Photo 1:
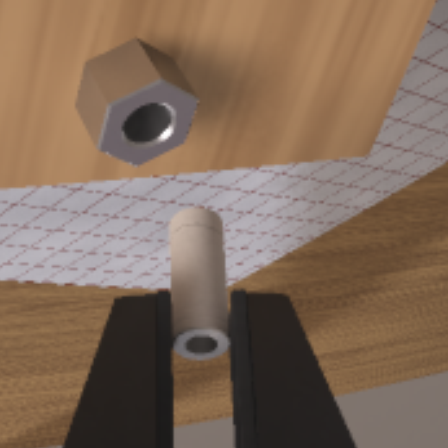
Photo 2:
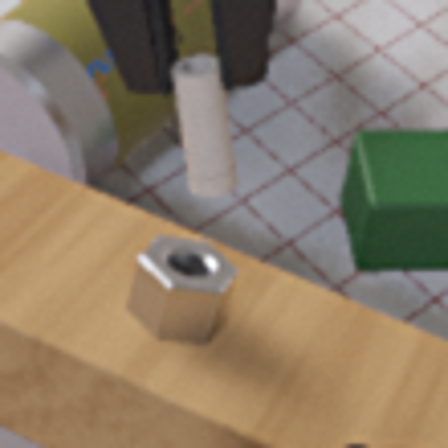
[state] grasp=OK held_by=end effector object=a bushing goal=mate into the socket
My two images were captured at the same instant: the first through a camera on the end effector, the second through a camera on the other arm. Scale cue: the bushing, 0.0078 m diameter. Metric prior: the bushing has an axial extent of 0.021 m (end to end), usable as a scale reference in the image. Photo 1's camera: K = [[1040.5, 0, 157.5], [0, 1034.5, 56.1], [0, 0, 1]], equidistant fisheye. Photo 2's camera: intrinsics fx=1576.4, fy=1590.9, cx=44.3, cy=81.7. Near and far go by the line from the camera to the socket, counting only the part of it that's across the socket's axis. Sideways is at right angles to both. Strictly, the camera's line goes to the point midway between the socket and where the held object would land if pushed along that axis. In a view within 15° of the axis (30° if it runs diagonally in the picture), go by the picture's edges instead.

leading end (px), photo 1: (196, 224)
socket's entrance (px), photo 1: (149, 125)
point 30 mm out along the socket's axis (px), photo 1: (228, 263)
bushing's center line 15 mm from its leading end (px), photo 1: (199, 306)
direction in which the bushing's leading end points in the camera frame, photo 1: [-0.01, -0.64, 0.77]
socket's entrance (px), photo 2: (189, 262)
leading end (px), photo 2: (214, 185)
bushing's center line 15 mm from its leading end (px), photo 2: (201, 102)
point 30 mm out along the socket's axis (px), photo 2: (232, 109)
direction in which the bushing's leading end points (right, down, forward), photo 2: [0.17, 0.90, 0.40]
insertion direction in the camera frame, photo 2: [-0.19, 0.87, 0.45]
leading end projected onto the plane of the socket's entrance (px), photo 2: (188, 276)
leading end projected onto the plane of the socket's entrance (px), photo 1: (151, 145)
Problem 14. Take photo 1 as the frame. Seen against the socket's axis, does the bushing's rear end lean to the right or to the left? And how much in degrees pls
20.0° left
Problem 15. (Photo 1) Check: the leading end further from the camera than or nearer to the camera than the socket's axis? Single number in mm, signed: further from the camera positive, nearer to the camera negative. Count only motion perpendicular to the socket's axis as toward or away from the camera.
4.3
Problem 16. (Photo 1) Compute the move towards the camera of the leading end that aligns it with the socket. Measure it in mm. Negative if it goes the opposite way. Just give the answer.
4.3
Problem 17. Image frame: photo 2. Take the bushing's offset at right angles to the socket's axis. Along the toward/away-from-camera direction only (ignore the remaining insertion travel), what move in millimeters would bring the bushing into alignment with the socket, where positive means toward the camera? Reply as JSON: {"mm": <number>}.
{"mm": -4.4}
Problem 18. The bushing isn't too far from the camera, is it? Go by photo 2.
No, it isn't.
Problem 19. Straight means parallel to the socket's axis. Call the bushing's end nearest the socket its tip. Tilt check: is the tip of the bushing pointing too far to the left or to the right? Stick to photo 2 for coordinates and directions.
right
